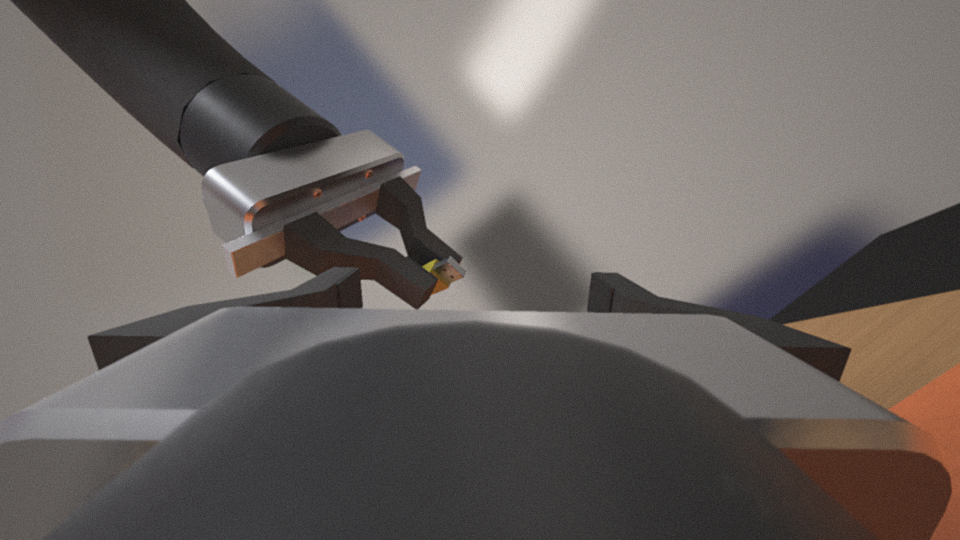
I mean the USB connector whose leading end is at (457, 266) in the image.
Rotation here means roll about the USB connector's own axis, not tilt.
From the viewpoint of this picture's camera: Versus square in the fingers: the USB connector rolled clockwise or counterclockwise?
counterclockwise
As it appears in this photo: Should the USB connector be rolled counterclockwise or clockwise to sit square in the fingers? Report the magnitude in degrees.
17° clockwise
